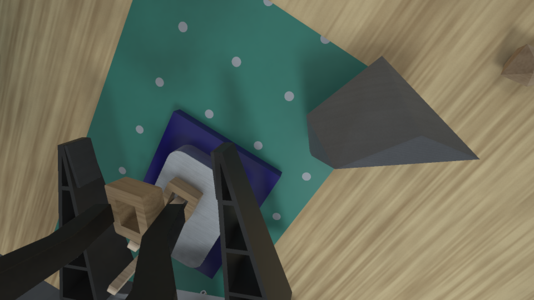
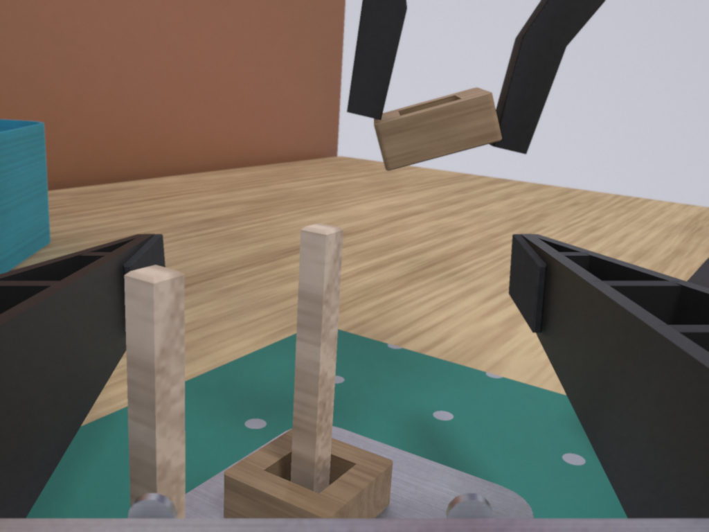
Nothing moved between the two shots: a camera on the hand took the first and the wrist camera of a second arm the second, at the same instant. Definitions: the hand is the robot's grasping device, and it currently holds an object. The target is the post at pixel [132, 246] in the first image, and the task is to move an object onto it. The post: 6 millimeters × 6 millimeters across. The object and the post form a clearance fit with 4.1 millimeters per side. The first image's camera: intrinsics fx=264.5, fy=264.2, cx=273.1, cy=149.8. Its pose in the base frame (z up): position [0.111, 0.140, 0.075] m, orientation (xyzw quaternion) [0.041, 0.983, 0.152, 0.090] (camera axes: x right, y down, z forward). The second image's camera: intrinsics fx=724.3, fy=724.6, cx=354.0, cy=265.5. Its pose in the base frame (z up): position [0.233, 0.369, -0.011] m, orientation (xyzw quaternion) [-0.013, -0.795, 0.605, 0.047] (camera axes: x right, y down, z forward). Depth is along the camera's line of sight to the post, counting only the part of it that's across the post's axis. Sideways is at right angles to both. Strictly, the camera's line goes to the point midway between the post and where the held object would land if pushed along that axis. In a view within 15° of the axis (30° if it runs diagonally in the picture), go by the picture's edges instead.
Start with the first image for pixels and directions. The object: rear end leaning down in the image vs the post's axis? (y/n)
no

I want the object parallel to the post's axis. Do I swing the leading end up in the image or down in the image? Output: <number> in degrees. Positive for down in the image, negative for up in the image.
-12

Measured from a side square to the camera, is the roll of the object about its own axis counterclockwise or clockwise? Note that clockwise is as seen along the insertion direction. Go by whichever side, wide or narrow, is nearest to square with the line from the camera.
clockwise

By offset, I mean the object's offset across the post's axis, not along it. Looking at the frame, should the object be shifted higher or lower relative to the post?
Lower

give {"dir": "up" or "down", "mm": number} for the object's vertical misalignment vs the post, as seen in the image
{"dir": "up", "mm": 11}

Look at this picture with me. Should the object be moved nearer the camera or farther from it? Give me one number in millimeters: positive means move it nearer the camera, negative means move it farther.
-43 mm

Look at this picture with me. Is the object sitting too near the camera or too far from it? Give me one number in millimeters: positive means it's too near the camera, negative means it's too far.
+43 mm

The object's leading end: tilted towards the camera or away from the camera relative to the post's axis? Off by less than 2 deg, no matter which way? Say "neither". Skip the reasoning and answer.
towards

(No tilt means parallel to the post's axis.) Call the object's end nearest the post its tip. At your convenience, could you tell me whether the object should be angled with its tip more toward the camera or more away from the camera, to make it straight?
Away

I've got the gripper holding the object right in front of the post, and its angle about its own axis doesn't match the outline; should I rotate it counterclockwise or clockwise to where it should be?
Rotate it 30° clockwise.
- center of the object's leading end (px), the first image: (147, 205)
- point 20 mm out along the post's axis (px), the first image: (106, 271)
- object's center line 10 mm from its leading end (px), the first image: (128, 215)
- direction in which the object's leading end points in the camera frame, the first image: [0.47, -0.29, 0.83]
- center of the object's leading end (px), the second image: (439, 148)
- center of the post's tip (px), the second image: (322, 226)
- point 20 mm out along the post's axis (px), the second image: (327, 122)
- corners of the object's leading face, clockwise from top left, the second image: (384, 155), (485, 128), (503, 140), (385, 171)
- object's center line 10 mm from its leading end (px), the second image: (429, 107)
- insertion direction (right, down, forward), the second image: [-0.06, 0.96, 0.26]
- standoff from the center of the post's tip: 13 mm
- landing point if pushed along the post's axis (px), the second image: (434, 201)
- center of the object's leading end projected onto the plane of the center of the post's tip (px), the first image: (162, 193)

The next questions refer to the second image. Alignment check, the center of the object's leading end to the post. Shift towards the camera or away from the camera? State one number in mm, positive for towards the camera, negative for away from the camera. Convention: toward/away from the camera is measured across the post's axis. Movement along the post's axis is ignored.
38

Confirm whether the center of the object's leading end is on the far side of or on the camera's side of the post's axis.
far side
